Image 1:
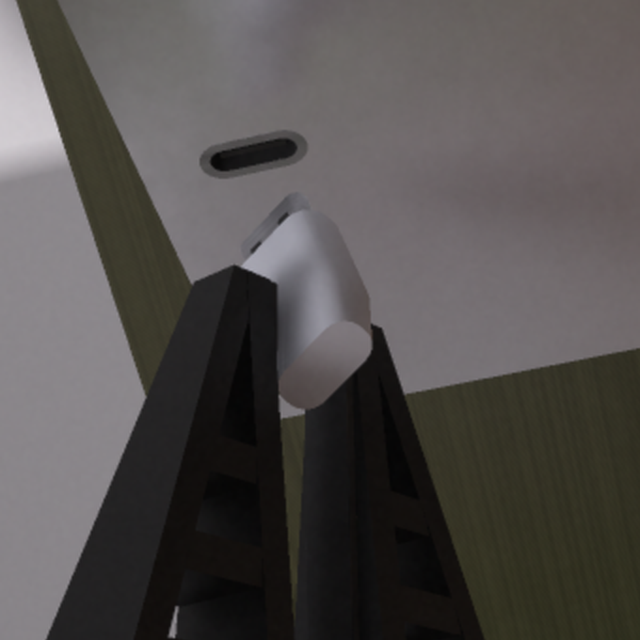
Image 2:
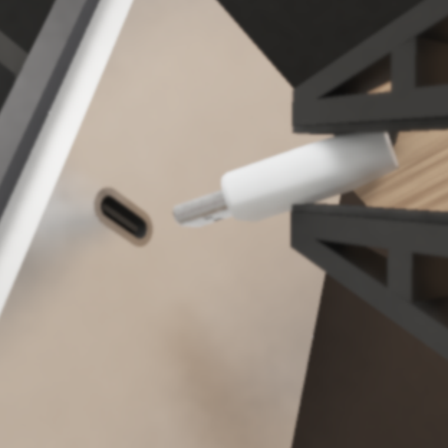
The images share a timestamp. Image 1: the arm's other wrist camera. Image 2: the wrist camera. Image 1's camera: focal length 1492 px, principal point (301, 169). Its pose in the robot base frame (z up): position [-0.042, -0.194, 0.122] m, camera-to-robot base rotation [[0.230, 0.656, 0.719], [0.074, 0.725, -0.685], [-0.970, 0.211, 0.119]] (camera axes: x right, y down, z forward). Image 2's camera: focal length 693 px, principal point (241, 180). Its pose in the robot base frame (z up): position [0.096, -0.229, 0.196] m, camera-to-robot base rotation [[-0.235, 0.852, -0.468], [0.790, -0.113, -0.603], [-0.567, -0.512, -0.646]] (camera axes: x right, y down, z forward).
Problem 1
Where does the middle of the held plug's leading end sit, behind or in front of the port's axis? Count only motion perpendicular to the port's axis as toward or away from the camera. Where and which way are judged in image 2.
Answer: Behind

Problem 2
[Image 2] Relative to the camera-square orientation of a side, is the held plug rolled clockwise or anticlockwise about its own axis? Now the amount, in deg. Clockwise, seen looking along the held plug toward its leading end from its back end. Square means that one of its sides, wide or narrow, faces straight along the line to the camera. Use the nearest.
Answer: Clockwise, 9°

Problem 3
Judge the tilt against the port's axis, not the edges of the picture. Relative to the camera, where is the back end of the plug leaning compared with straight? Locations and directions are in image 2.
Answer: Away from the camera

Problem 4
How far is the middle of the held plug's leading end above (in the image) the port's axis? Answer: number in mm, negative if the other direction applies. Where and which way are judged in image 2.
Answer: -0.9

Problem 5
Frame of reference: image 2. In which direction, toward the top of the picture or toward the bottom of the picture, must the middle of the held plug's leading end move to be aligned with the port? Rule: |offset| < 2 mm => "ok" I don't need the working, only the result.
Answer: ok

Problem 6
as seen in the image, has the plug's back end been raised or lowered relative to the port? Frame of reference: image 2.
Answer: it's been raised.

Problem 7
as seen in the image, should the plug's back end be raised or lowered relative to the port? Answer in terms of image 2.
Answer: it should be lowered.

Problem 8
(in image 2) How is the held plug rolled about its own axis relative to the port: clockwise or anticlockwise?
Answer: Anticlockwise

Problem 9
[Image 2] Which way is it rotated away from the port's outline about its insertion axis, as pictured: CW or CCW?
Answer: CCW
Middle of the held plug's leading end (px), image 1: (274, 225)
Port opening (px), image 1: (253, 154)
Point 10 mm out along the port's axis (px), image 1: (259, 231)
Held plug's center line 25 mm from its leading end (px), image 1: (322, 359)
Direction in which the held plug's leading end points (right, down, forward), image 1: [-0.17, -0.38, 0.91]
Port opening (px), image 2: (124, 217)
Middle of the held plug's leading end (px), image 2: (186, 217)
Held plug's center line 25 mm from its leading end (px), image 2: (383, 150)
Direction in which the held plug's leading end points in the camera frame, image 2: [-0.91, 0.32, 0.26]
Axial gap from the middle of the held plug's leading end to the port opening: 9.6 mm
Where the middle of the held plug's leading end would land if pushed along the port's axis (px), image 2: (131, 223)
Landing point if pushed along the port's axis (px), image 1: (268, 152)

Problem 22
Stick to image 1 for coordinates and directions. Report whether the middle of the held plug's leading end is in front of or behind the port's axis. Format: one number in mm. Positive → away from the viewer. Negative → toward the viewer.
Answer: -0.2
